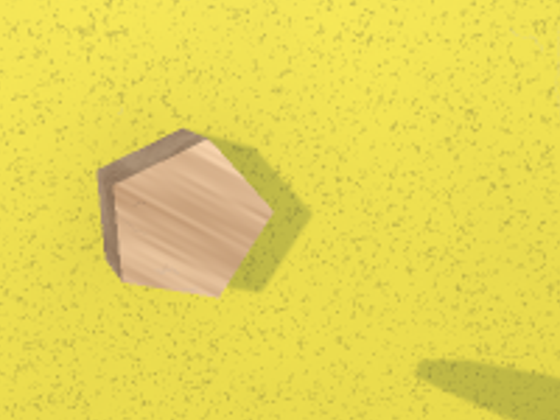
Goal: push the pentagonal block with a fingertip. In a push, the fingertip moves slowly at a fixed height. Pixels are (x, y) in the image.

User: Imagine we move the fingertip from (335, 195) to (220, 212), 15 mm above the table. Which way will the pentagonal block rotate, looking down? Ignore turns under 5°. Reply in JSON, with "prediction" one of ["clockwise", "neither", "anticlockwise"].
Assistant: {"prediction": "neither"}
